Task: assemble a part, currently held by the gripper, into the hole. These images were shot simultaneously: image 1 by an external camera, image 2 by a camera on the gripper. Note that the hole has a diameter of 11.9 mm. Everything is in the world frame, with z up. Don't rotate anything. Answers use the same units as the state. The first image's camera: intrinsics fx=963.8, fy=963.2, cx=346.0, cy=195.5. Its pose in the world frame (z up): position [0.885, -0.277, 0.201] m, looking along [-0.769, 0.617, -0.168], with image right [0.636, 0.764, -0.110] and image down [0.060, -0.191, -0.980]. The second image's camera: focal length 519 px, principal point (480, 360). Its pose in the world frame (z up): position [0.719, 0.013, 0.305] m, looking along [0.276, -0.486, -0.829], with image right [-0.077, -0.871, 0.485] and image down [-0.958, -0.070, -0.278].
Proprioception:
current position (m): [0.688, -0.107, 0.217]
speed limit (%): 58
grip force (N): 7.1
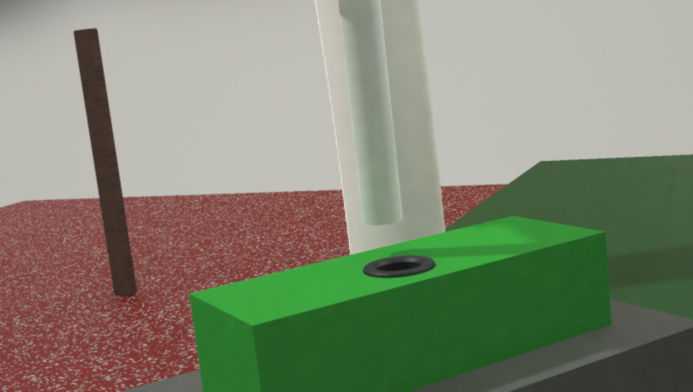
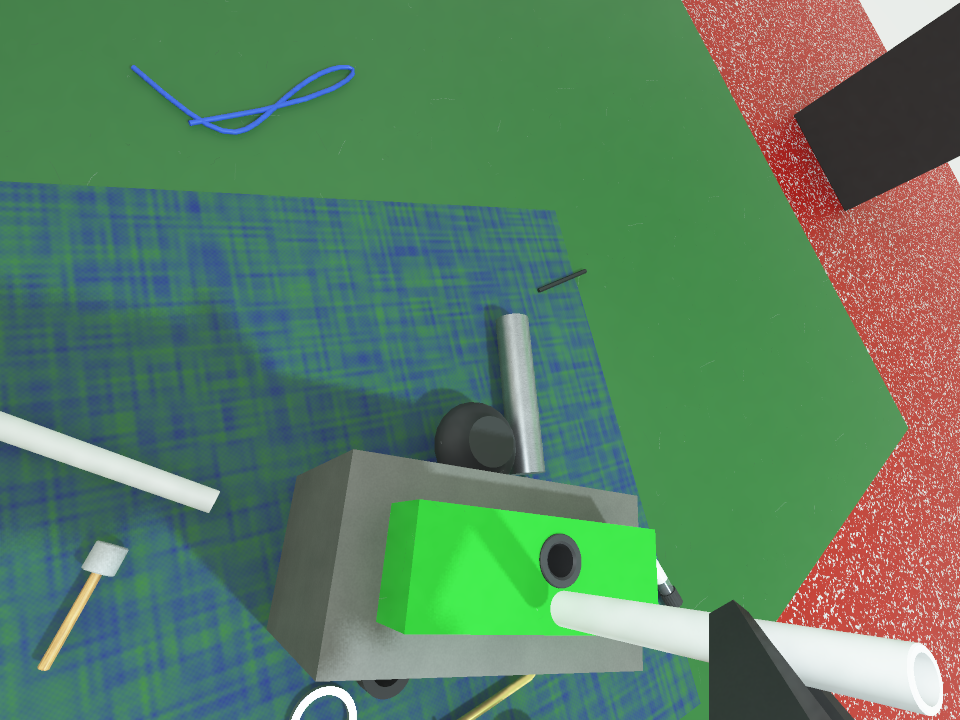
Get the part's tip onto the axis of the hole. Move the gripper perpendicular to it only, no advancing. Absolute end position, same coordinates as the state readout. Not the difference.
[0.702, -0.115, 0.217]

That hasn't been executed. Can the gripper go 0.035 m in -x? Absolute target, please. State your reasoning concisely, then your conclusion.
Now at [0.688, -0.107, 0.217]
Move by [-0.035, 0.000, 0.000]
x: 0.688 - 0.035 = 0.653
y: -0.107 + 0.000 = -0.107
z: 0.217 + 0.000 = 0.217
So: [0.653, -0.107, 0.217]
